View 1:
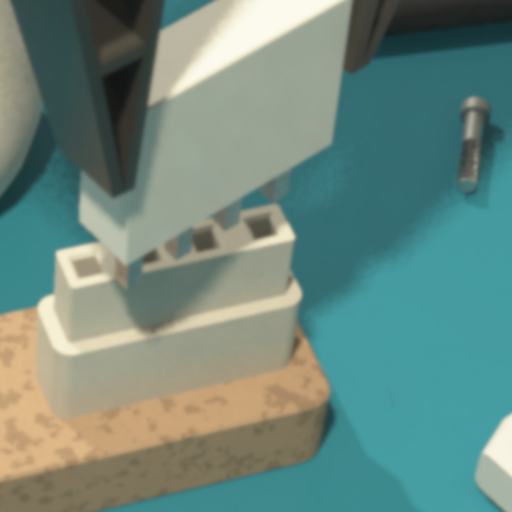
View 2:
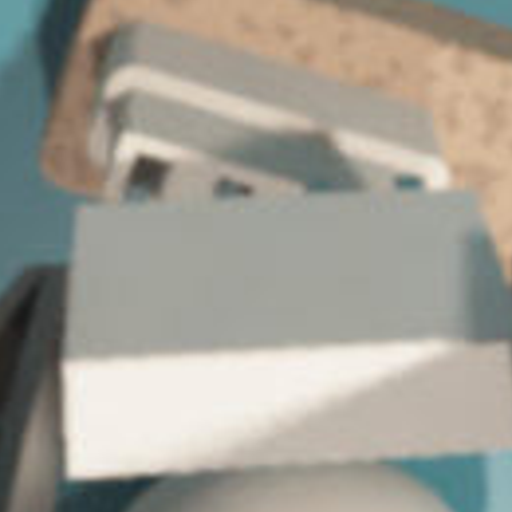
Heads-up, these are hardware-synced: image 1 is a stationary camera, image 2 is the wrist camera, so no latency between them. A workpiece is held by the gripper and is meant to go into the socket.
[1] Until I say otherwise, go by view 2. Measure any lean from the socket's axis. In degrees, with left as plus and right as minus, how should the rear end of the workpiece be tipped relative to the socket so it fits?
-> +2°

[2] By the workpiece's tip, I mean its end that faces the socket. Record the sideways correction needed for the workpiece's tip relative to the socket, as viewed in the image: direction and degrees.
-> Right, 2°

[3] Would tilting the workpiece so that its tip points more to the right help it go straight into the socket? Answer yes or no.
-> yes

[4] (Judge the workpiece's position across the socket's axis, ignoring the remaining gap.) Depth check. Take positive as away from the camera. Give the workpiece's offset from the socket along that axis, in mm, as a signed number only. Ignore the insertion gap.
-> -4

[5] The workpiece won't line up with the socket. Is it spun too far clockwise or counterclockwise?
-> It's spun 20° too far counterclockwise.
